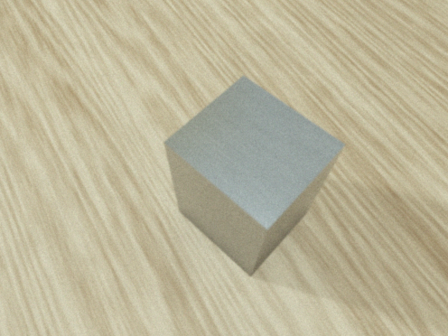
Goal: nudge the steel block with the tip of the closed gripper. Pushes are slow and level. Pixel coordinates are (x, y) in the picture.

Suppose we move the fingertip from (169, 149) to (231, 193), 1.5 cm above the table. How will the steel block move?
It slides along with almost no turn.
